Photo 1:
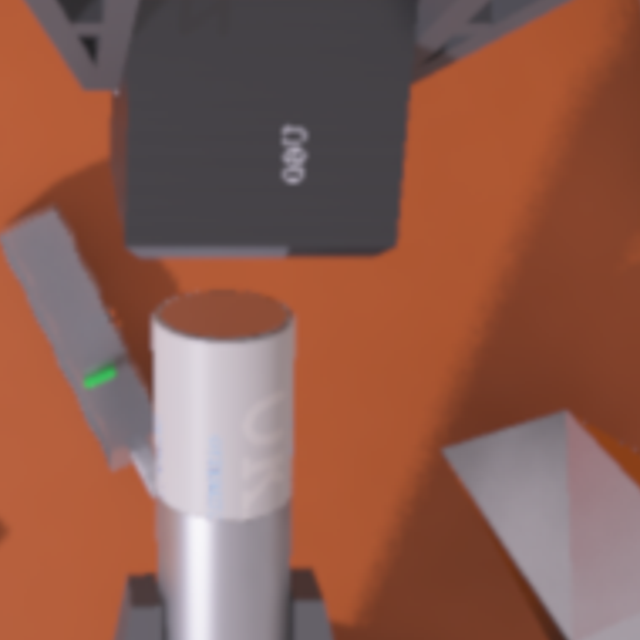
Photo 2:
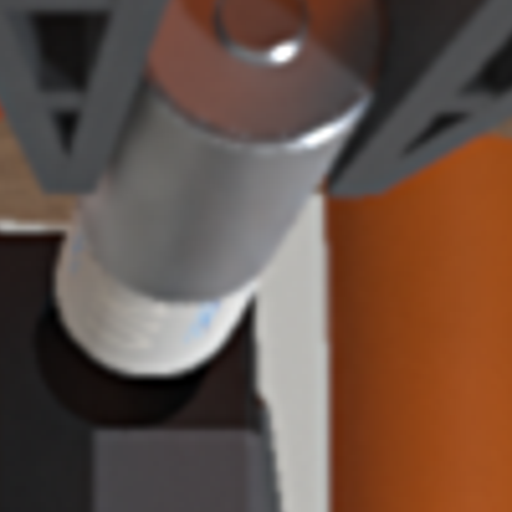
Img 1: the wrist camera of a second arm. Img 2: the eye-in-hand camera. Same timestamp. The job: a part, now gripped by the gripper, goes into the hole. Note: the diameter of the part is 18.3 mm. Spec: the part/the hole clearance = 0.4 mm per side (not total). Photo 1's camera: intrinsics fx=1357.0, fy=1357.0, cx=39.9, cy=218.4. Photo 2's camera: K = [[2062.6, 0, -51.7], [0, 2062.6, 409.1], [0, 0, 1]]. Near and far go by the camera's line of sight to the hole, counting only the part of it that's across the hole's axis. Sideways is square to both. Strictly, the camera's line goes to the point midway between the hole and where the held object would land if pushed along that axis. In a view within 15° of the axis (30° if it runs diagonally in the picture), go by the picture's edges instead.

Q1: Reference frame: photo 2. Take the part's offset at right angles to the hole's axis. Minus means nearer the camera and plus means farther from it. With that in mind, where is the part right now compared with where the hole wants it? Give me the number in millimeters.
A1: +1.8 mm
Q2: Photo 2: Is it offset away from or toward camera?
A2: Away
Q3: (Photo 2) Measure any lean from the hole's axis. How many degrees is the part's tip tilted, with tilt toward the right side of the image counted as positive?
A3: 2°
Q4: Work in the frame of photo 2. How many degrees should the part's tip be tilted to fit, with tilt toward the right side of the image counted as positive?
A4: -2°
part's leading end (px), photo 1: [223, 313]
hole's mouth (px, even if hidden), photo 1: [232, 204]
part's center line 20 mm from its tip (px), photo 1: [223, 450]
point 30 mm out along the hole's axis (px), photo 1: [222, 420]
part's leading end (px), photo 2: [148, 286]
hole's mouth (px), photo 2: [122, 343]
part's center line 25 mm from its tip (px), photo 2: [181, 206]
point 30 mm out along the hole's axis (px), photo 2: [170, 262]
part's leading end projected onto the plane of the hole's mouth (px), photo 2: [125, 326]
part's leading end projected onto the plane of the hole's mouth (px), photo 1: [228, 200]
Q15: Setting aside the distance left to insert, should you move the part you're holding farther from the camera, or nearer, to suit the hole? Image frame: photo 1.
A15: Nearer
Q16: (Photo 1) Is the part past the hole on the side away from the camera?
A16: Yes
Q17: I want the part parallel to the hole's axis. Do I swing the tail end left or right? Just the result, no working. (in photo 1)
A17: left
